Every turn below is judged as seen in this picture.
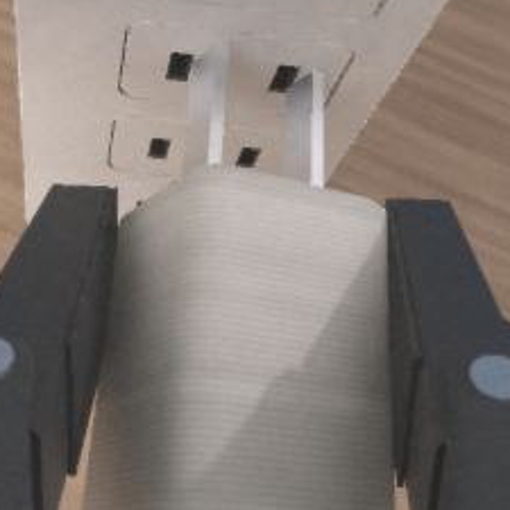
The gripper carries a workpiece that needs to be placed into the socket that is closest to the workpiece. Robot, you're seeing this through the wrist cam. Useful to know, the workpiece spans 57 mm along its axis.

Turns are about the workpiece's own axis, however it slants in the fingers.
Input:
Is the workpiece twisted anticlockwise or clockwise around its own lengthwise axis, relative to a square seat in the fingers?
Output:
Clockwise

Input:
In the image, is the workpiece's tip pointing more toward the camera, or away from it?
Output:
Away
